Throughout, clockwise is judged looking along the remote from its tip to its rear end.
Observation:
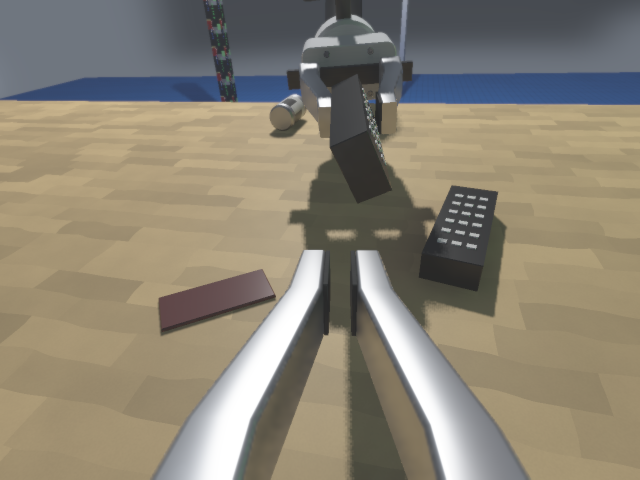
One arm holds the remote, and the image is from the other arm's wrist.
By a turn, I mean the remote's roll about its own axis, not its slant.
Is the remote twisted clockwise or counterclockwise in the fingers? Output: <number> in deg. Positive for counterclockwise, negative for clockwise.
22
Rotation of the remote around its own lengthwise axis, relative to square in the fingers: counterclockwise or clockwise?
Counterclockwise
